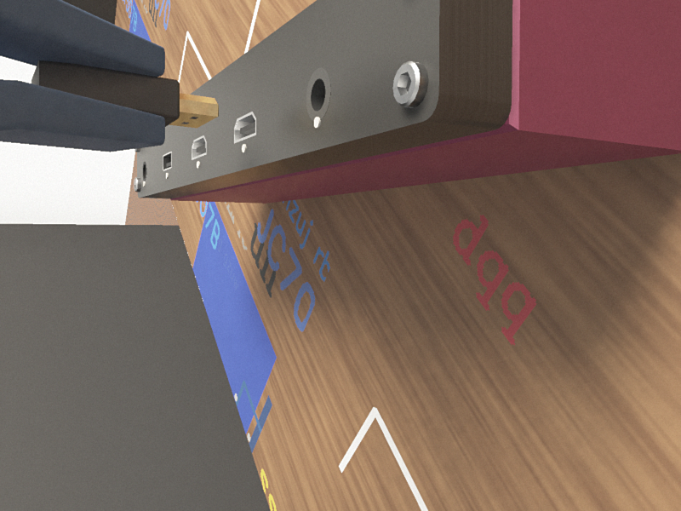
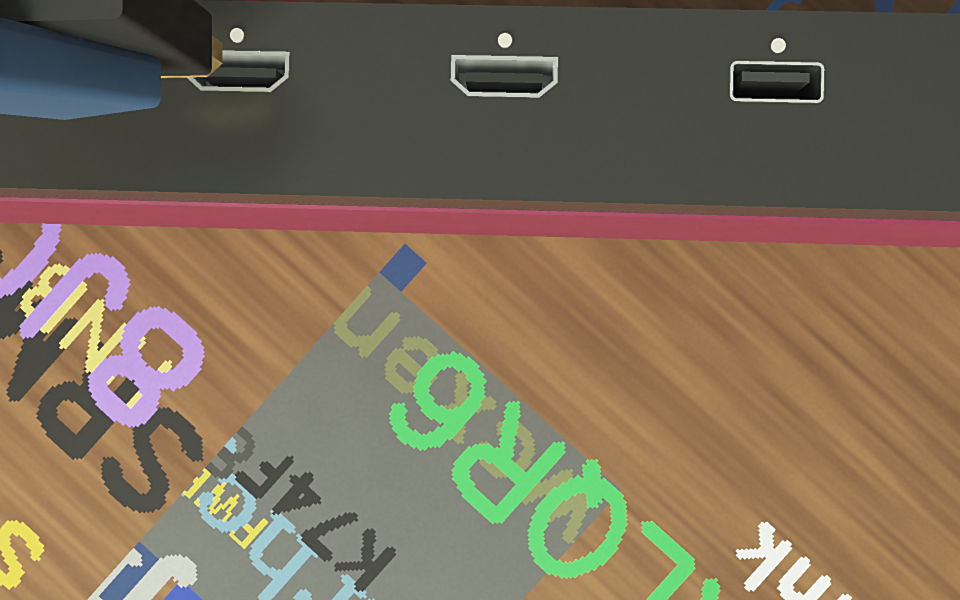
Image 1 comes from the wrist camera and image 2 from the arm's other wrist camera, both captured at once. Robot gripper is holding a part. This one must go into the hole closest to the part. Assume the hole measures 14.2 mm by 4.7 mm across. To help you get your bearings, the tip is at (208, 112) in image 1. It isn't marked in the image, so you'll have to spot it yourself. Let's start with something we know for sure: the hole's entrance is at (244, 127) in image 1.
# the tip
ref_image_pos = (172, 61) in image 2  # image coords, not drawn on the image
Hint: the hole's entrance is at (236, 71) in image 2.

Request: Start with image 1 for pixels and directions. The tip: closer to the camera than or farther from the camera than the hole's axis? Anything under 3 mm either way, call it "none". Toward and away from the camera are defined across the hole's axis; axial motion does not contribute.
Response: closer
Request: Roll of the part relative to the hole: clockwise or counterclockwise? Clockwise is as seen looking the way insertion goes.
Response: counterclockwise
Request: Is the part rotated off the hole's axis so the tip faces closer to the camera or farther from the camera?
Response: farther
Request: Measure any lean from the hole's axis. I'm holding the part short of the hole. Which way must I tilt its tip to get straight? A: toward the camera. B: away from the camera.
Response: A
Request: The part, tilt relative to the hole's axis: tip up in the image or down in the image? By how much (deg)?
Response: 1° down
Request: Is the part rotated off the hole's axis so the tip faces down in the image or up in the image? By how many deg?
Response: 1° down
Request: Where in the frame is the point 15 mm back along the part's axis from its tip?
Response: (140, 104)
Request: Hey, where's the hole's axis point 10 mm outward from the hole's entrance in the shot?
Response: (204, 123)
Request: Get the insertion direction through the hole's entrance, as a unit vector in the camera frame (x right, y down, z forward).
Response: [0.86, -0.02, 0.50]
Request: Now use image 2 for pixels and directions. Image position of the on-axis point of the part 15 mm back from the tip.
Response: (126, 33)
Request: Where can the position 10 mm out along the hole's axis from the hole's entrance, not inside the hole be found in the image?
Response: (216, 53)
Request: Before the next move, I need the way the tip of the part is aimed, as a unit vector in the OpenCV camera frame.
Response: [0.08, 0.00, 1.00]
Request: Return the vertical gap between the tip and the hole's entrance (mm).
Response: 10.9
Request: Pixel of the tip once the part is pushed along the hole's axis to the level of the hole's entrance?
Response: (197, 79)
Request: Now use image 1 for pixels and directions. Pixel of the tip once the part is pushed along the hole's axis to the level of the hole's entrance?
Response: (253, 117)
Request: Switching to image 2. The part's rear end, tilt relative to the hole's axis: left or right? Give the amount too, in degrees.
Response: 2° left
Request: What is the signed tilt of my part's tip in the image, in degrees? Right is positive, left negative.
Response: 2°
